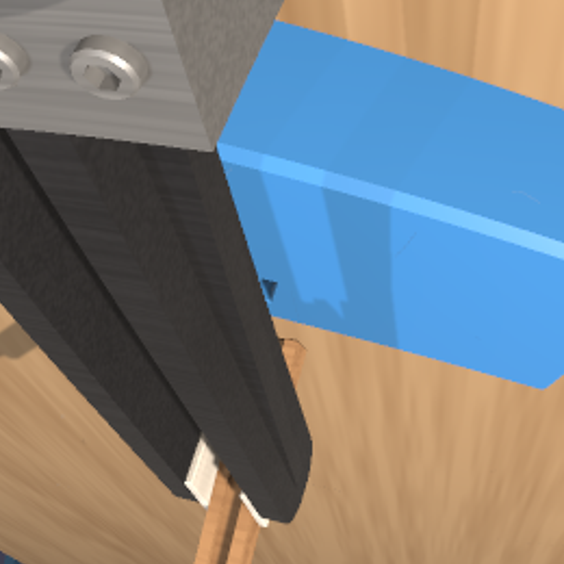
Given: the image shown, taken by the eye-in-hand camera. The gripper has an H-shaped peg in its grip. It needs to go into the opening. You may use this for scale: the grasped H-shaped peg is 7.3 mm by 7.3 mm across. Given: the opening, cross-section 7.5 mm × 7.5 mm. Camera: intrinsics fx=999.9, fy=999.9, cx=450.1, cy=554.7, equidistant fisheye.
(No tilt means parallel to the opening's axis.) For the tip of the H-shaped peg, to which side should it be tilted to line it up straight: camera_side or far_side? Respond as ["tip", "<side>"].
["tip", "far_side"]
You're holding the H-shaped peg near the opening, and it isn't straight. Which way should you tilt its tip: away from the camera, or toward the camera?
away
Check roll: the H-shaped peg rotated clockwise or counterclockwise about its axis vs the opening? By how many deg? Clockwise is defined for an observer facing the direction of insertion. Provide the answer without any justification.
Counterclockwise, 18 deg
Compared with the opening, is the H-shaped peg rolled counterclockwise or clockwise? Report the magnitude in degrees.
Counterclockwise, 18 deg
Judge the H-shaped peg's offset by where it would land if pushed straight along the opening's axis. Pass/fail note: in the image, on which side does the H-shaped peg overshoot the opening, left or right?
Right
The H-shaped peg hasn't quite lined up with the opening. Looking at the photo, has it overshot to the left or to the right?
It has overshot to the right.
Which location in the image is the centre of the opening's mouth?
(250,286)
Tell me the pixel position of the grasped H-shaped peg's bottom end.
(281,339)
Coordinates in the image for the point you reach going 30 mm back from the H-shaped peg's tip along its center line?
(234,519)
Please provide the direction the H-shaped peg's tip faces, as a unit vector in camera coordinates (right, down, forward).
[0.25, -0.97, -0.03]
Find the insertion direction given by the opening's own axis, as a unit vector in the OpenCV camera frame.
[0.16, -0.96, 0.21]
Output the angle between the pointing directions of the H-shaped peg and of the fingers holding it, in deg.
105 deg
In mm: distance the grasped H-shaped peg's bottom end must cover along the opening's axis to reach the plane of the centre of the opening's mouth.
7 mm
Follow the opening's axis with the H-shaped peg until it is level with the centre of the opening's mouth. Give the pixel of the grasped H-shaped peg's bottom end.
(291,299)
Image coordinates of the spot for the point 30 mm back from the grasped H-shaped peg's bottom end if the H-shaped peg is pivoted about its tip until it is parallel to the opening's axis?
(240,516)
